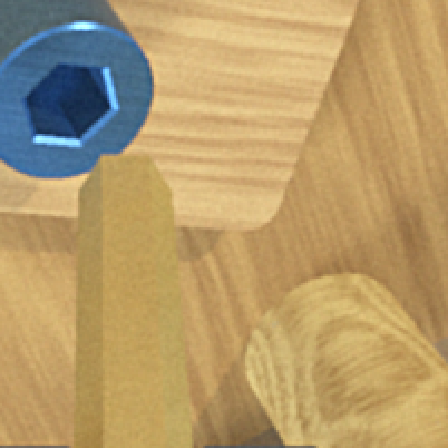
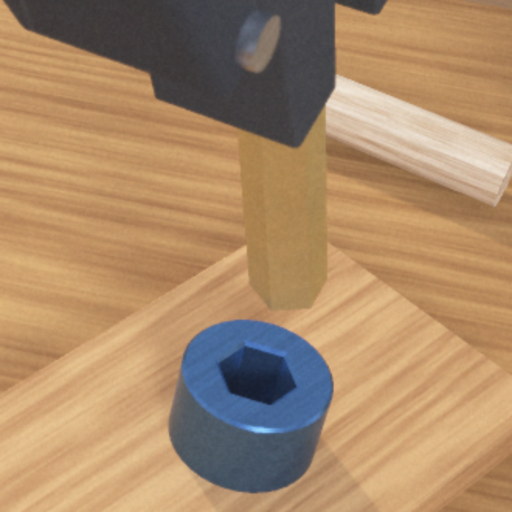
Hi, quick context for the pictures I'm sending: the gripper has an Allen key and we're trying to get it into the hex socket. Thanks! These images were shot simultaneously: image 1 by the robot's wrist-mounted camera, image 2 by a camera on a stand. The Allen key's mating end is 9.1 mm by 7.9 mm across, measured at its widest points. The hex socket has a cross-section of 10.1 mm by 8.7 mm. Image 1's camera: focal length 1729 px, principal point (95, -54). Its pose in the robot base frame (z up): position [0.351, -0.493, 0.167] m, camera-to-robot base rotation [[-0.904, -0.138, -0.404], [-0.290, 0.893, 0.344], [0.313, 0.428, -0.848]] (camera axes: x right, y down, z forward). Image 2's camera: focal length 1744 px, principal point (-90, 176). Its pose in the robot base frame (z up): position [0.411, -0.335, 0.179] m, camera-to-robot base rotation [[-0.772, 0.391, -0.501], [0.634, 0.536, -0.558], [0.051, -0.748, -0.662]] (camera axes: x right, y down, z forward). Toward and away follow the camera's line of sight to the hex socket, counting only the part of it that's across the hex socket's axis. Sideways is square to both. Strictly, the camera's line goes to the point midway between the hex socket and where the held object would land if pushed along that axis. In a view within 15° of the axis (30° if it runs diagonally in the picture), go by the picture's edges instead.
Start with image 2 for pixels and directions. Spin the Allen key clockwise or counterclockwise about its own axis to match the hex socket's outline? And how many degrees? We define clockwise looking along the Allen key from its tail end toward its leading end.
17° clockwise
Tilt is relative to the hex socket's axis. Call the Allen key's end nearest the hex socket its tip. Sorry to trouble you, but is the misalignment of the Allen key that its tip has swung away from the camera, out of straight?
Yes
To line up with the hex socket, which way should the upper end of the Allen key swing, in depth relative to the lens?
Away from the lens
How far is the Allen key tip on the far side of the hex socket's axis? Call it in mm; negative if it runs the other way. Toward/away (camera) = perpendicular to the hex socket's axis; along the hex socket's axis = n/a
1
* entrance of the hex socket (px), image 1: (70, 104)
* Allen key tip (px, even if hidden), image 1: (125, 188)
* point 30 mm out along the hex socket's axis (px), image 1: (170, 272)
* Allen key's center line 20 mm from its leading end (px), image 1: (128, 302)
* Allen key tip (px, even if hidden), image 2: (288, 283)
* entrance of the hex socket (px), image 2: (258, 372)
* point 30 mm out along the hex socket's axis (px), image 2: (306, 194)
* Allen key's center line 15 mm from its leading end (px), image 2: (285, 213)
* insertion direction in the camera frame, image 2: [-0.05, 0.75, 0.66]
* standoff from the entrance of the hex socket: 15 mm
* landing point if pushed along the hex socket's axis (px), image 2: (264, 370)
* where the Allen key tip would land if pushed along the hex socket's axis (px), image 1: (77, 108)
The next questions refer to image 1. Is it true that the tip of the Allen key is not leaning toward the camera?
Yes
